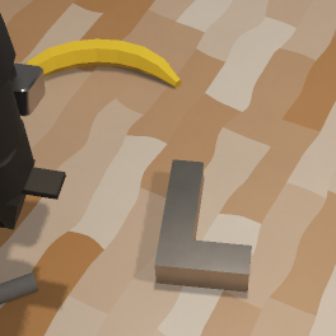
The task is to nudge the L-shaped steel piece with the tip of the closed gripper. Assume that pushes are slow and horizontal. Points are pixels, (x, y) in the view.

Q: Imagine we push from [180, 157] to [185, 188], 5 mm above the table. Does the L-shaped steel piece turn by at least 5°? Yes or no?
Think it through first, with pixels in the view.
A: In the view, it goes mostly down.
The center of mass is at [192, 234]. Projected to the push's height, it's at [192, 240].
The push's line passes through the center of mass.
Pushing down, through the center of mass, slides it with almost no turn.
Answer: No
